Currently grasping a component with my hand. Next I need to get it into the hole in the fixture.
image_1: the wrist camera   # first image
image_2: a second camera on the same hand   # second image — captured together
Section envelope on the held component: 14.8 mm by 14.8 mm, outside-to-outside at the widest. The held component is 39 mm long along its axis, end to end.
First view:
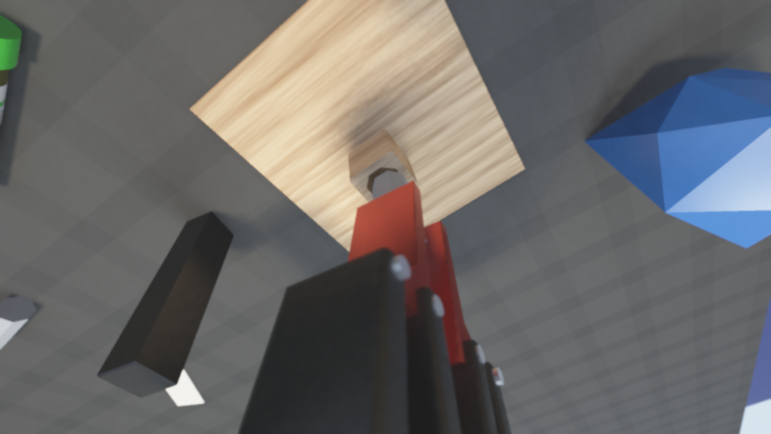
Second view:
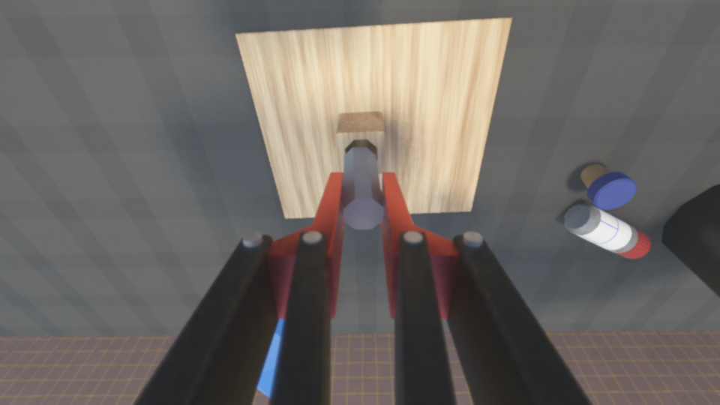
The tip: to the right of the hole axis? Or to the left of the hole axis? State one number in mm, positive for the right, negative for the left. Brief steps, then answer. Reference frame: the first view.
Tip at (390, 187), hole at (385, 183)
Gap along the axis ≈ 3.5 mm
Pushed straight in, it lands at (389, 182)
Its miss has a component of 4.5 px to the right
Scale that way ≈ 2.3 px/mm
Offset = 4.5 / 2.3 = 2.0 mm
Answer: 2.0
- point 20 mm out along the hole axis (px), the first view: (391, 210)
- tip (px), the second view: (359, 161)
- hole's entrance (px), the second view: (361, 154)
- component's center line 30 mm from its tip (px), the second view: (362, 199)
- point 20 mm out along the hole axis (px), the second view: (361, 177)
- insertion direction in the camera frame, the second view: [0.00, -0.62, 0.78]
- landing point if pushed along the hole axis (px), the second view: (359, 157)
